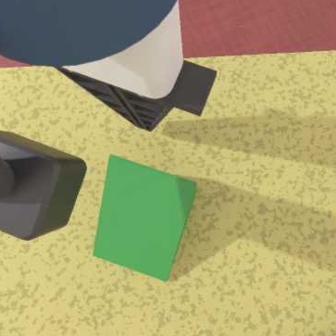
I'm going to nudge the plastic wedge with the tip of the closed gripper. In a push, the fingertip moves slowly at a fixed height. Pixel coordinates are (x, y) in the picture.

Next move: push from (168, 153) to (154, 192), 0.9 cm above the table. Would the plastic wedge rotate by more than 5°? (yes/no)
no
